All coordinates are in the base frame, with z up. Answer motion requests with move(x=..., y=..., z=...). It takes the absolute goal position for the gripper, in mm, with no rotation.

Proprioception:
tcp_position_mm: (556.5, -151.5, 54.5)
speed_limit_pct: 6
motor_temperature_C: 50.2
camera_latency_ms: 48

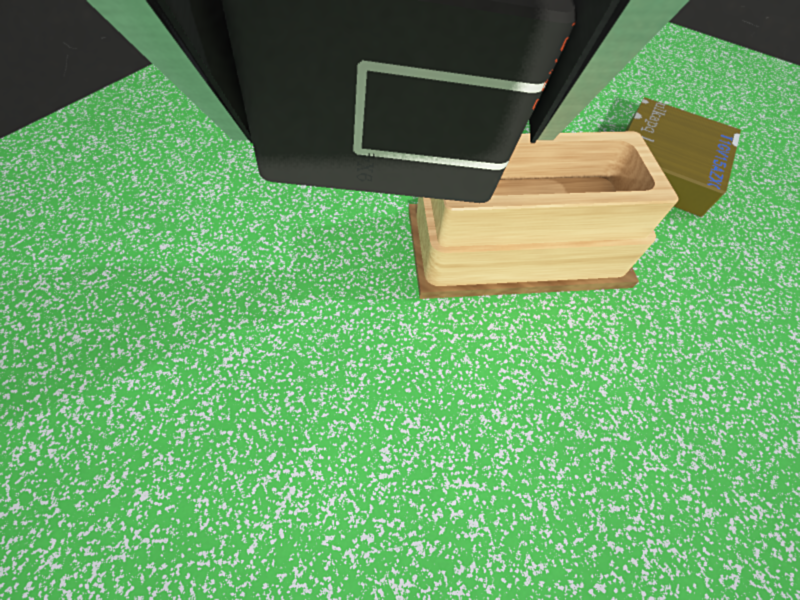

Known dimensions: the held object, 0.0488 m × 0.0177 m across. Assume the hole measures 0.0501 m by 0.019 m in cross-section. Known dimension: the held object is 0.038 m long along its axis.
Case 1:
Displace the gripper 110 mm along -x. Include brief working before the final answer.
Now at (556.5, -151.5, 54.5)
Move by (-110.0, 0.0, 0.0)
x: 556.5 - 110.0 = 446.5
y: -151.5 + 0.0 = -151.5
z: 54.5 + 0.0 = 54.5
Final answer: move(x=446.5, y=-151.5, z=54.5)

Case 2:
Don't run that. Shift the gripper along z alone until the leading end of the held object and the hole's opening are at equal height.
move(x=556.5, y=-151.5, z=45.8)
